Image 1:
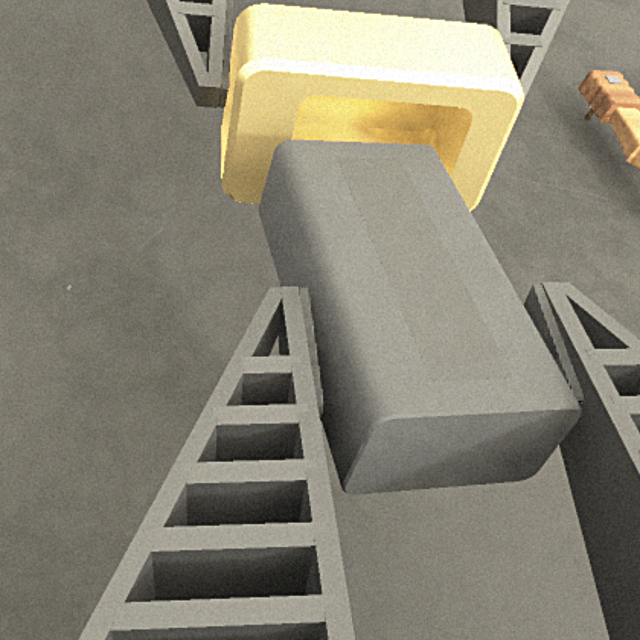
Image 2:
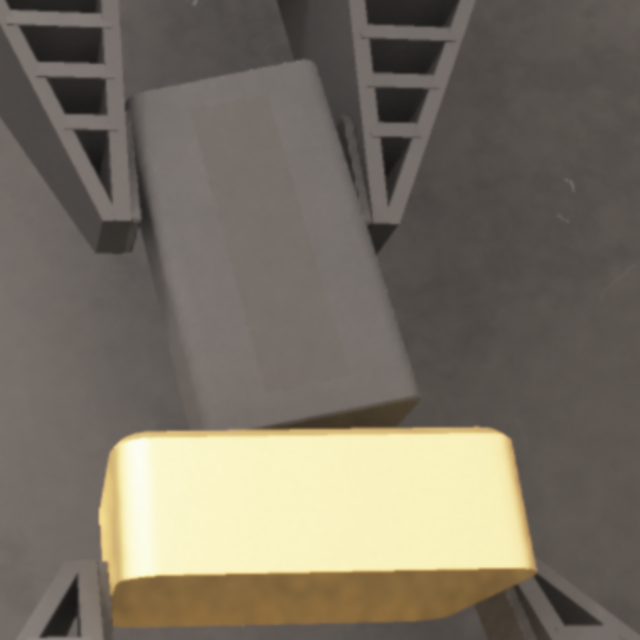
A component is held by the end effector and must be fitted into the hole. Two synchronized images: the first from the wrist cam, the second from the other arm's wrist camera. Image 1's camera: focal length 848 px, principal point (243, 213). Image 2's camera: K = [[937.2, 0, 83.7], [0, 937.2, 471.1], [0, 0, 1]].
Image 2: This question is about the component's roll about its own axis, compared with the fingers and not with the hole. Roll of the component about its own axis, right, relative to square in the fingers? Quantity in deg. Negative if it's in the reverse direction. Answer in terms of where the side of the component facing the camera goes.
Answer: -9
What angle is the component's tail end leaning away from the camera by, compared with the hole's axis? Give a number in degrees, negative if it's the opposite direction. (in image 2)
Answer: -6
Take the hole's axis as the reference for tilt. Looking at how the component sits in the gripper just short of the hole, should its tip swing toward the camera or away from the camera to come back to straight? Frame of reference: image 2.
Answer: Its tip should swing 6° toward the camera.
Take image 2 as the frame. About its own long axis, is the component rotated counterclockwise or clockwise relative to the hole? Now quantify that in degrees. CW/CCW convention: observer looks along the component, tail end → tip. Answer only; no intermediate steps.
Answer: Clockwise, 5°
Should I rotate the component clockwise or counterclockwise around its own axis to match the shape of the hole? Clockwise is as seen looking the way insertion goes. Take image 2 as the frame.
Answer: Counterclockwise
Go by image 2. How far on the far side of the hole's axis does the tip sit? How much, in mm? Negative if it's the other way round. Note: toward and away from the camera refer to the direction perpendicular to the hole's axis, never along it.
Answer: 5.7
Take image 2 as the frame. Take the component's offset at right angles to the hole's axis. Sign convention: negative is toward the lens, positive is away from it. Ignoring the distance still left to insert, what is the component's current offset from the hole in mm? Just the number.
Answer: 5.7
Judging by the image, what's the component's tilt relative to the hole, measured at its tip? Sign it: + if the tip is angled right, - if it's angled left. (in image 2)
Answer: 9°
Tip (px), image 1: (346, 181)
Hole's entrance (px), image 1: (377, 143)
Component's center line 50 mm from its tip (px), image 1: (445, 414)
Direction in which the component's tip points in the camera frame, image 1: [-0.19, -0.67, 0.72]
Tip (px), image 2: (305, 438)
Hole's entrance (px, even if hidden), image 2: (278, 468)
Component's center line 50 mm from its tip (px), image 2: (223, 145)
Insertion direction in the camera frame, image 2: [0.03, 0.94, -0.33]
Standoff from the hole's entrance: 6.1 mm
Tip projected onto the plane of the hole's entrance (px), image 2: (309, 477)
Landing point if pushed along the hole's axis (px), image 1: (342, 158)
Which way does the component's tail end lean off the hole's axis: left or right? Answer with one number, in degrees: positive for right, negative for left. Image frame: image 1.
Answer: 10
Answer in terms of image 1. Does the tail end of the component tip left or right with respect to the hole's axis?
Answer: Right
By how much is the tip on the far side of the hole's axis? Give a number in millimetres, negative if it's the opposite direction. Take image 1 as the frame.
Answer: 2.3
